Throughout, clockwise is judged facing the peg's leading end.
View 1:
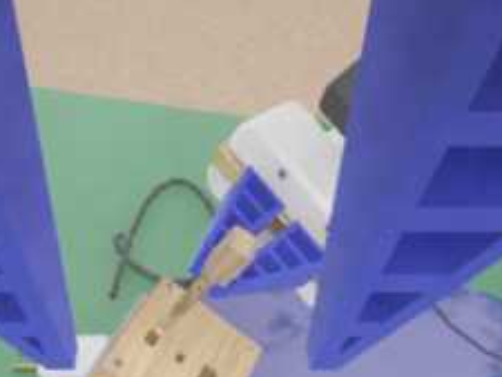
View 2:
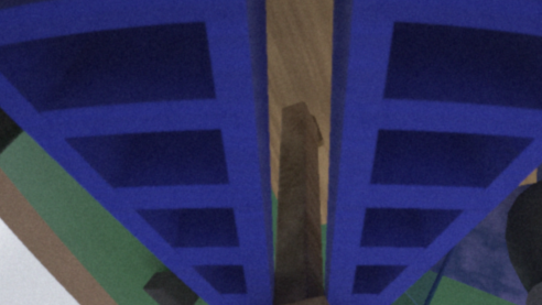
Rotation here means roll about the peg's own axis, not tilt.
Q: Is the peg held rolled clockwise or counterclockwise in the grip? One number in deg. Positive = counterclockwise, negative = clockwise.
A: -21
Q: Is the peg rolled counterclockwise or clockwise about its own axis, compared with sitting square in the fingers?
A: clockwise
